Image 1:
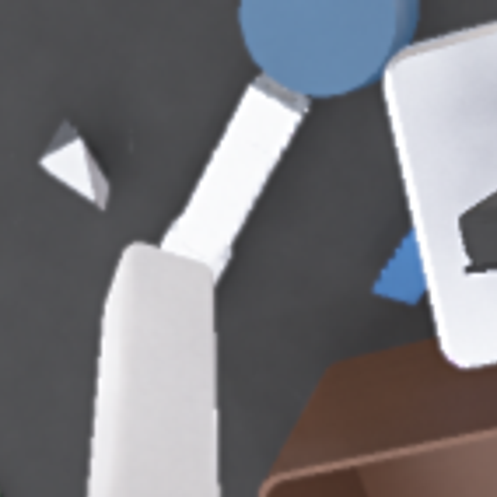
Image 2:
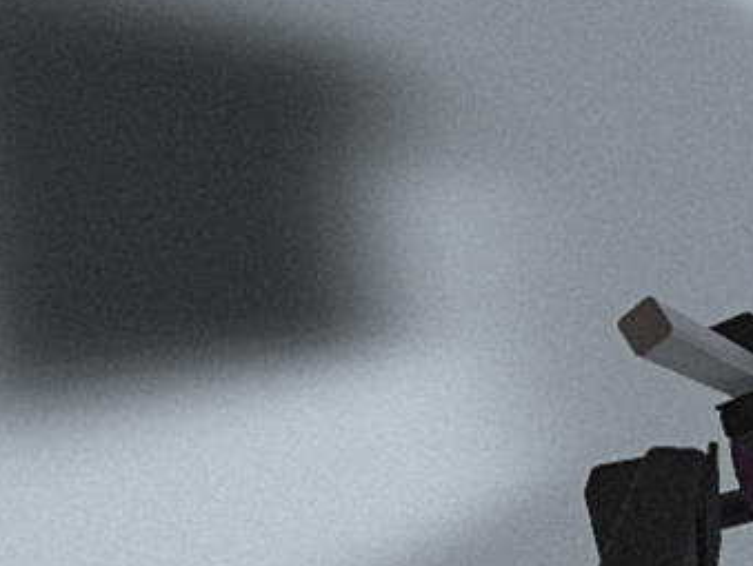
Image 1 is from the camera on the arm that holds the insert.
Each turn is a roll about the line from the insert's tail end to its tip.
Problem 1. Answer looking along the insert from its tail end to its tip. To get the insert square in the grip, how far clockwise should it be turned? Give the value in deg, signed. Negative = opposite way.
-16

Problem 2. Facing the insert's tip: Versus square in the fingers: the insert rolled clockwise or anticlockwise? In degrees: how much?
16 degrees anticlockwise
